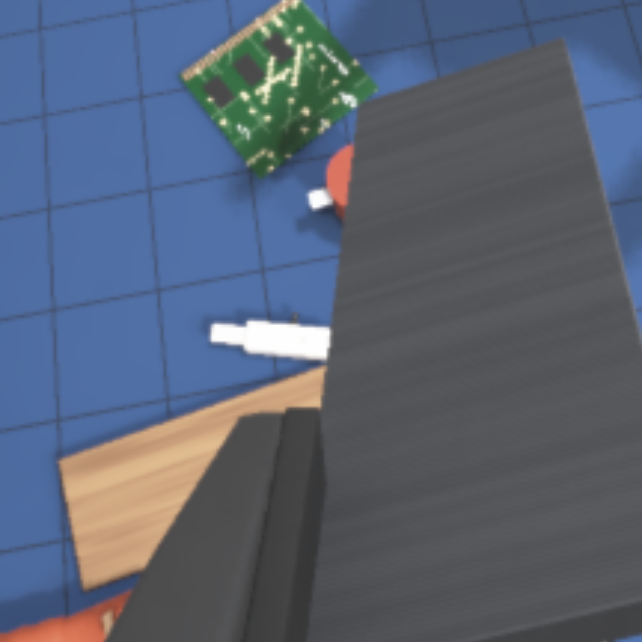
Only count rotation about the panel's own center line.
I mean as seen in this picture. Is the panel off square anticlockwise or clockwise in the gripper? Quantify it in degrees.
Anticlockwise, 17°
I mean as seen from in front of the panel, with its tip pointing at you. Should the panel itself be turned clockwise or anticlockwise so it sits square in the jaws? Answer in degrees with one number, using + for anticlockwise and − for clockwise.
17
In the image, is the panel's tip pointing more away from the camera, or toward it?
Away
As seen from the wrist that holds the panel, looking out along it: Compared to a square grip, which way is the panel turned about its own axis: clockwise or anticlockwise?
Anticlockwise
